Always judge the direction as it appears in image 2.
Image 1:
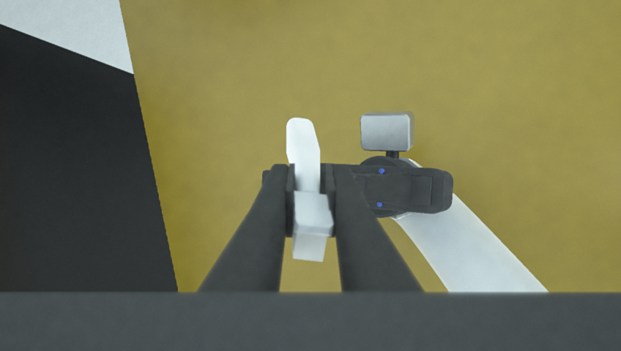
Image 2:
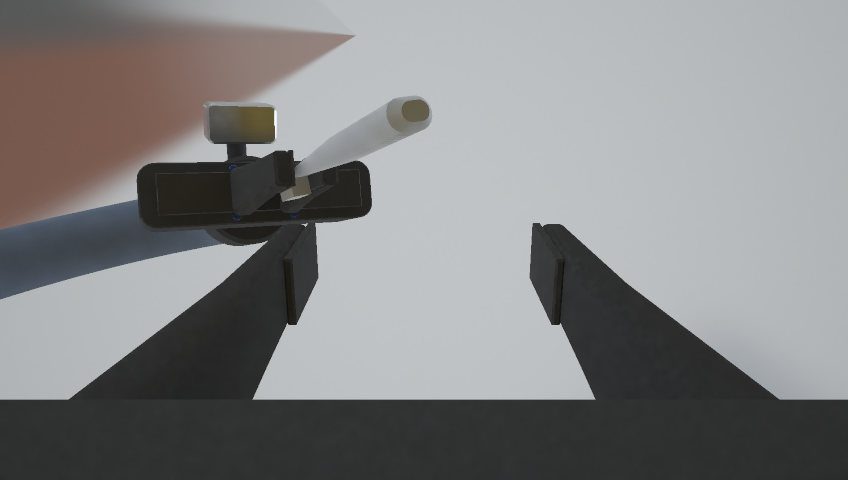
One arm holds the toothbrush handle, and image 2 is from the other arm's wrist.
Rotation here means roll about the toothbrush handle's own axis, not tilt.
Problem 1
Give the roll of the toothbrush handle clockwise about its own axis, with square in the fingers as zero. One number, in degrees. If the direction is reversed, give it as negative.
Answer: -9
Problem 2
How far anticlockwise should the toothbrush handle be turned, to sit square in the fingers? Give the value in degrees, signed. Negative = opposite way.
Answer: -9
